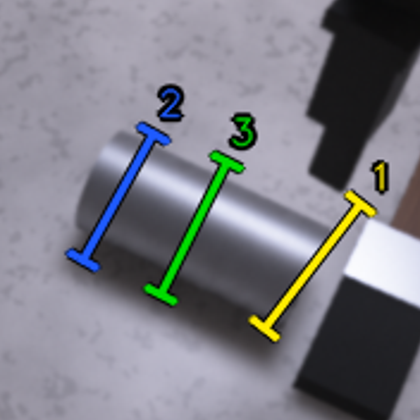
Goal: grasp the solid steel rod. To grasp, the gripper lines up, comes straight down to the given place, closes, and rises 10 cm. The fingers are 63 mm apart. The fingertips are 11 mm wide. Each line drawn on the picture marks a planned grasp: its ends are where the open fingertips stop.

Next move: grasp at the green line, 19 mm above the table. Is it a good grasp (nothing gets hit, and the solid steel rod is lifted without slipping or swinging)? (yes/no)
yes
